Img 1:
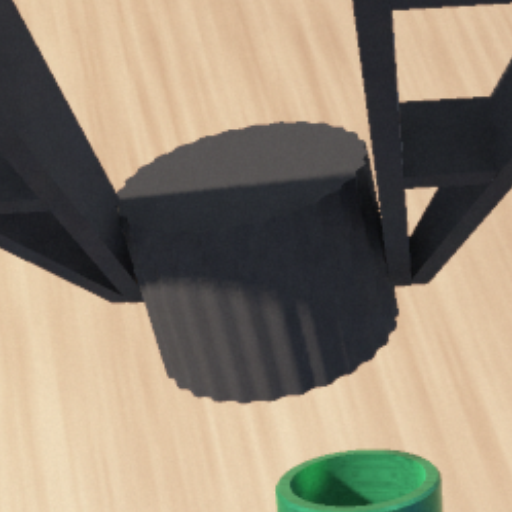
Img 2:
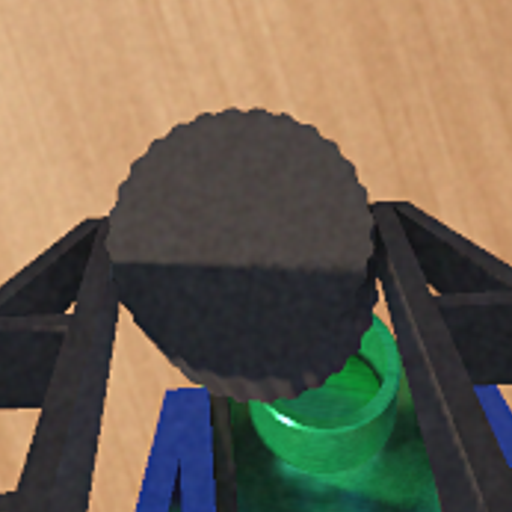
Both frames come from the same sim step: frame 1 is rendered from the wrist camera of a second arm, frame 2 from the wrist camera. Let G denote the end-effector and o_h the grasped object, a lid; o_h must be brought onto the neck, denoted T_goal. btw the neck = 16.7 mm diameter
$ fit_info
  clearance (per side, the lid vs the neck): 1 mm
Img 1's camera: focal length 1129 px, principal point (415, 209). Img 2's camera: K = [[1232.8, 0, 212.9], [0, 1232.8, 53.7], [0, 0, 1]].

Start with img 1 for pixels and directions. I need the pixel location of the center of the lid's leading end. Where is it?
(281, 331)
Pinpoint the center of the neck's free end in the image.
(358, 478)
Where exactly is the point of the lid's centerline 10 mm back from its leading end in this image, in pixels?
(259, 242)
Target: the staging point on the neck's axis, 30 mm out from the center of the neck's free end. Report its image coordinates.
(336, 182)
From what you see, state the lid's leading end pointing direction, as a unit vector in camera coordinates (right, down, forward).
[0.16, 0.89, 0.44]
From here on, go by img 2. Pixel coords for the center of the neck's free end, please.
(323, 359)
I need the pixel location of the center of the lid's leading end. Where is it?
(260, 283)
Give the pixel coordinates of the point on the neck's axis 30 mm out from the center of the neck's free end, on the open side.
(328, 195)
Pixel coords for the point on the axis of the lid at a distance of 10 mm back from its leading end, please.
(248, 255)
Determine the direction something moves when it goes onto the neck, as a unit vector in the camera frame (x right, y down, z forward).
[0.05, 0.68, 0.73]
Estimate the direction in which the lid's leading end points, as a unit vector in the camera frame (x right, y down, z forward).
[0.14, 0.42, 0.89]
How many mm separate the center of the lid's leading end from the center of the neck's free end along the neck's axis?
16 mm
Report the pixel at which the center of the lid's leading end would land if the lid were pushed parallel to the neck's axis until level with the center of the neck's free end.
(263, 360)
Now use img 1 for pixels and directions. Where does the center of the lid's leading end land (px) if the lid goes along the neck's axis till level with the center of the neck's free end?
(293, 481)
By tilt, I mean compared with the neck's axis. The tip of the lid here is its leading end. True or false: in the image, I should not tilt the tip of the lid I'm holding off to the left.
False
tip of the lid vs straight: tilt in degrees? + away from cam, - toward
+16.6°
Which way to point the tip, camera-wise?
Toward the camera.
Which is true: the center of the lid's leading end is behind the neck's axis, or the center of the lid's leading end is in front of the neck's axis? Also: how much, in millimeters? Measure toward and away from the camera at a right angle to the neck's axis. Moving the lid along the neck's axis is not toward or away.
1 mm behind
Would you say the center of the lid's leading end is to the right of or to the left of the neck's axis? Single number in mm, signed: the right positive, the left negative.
-6
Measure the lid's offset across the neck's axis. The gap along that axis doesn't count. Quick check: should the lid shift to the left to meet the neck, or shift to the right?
It should shift to the right.
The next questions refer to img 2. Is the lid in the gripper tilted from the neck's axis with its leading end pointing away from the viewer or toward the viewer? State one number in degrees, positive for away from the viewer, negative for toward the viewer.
+17.5
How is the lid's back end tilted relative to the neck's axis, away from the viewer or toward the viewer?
toward
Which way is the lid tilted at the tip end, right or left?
Right
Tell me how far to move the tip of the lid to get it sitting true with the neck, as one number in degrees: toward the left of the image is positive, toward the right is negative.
4.8°
